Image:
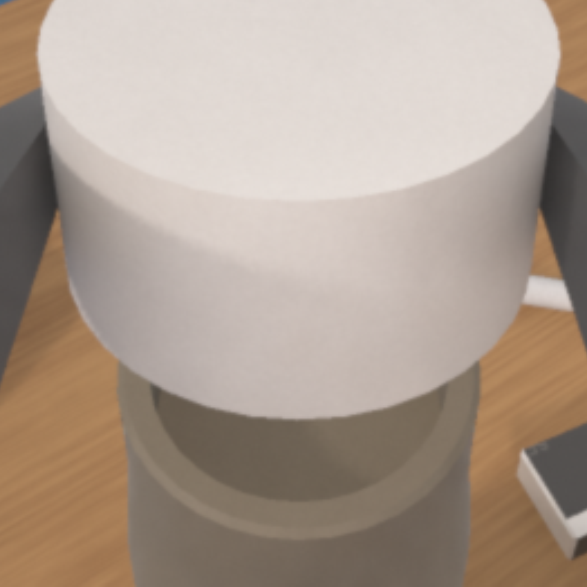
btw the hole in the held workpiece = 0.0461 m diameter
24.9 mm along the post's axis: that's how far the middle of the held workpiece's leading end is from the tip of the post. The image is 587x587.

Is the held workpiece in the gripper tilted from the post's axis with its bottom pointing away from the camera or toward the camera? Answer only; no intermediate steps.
toward

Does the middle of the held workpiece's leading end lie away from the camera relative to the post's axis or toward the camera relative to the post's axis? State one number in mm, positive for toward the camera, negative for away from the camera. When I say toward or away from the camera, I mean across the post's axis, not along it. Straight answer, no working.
0

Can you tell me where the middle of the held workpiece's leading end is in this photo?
[298, 236]

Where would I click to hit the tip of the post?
[298, 362]

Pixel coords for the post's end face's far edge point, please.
[298, 225]

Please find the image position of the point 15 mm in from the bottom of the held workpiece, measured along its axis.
[298, 129]

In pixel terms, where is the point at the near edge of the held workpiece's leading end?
[298, 421]

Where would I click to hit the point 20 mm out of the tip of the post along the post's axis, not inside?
[298, 262]

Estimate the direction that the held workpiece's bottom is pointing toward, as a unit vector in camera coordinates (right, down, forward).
[0.00, 0.82, 0.57]

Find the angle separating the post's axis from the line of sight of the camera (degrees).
33°
